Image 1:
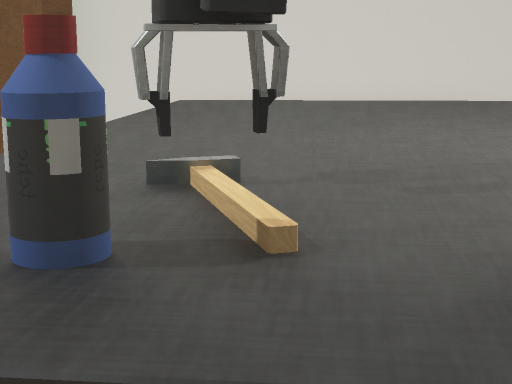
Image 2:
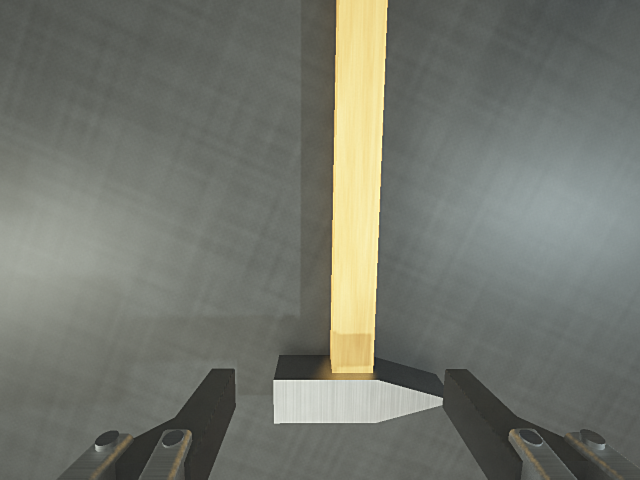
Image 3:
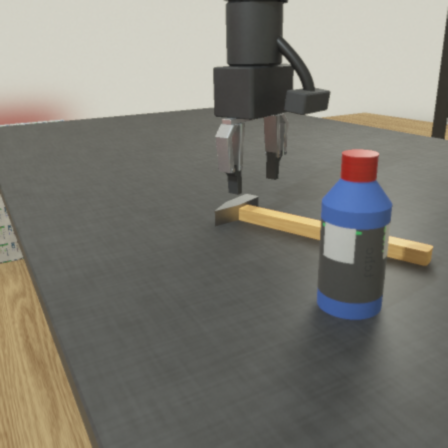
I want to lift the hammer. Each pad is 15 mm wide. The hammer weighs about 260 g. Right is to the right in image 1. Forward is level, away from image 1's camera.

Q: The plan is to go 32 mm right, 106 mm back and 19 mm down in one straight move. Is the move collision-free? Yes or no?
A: Yes
